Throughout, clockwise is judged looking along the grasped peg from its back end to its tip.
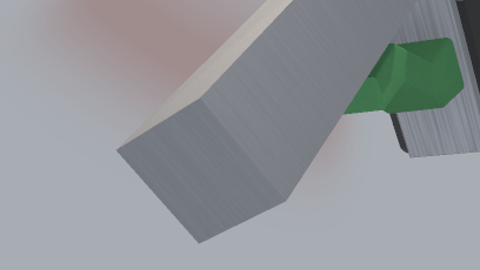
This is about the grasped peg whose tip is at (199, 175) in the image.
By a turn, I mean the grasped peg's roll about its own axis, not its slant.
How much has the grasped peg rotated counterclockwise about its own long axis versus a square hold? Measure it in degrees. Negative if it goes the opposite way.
-21
